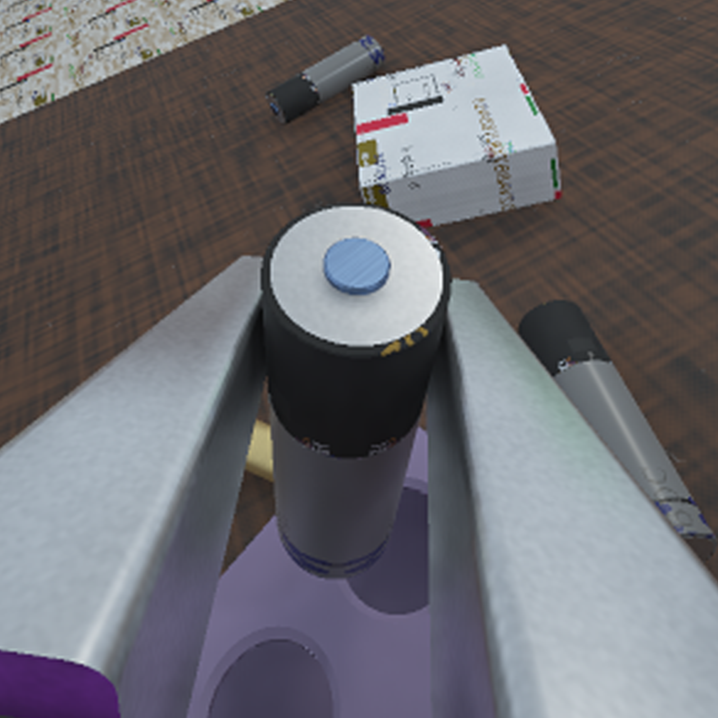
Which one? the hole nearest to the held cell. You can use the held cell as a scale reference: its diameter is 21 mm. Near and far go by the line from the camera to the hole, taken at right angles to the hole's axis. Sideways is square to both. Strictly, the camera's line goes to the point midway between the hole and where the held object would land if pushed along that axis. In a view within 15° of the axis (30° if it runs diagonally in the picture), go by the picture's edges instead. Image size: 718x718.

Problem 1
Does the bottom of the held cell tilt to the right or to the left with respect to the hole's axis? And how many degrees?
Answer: 13 deg left
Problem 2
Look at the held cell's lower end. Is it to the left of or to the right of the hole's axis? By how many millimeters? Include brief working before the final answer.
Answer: Bottom at (334, 513), hole at (396, 543)
Gap along the axis ≈ 16.0 mm
Pushed straight in, it lands at (357, 552)
Its miss has a component of 39.5 px to the left
Scale that way ≈ 5.36 px/mm
Offset = 39.5 / 5.36 = 7.4 mm
Final answer: 7.4 mm left
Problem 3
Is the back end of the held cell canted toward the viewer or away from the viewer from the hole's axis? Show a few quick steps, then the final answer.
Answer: Bottom at (334, 513)
50 mm back along its center line: (347, 365)
If it were straight, that would be at (236, 338)
The difference has a component of 66.6 px toward the viewer
At about 5.7 px/mm, that's 66.6 / 5.7 = 11.7 mm
Its back end leans asin(11.7 / 50) = 14° that way, so its bottom points away from the viewer
Final answer: toward
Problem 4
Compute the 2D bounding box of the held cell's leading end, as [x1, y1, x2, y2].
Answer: [276, 454, 392, 579]
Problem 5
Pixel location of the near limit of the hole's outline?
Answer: (428, 601)
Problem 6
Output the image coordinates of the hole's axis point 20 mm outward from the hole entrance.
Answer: (371, 491)
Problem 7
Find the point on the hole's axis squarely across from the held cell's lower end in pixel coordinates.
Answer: (376, 502)
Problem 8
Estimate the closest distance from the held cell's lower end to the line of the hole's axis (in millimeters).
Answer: 7.9
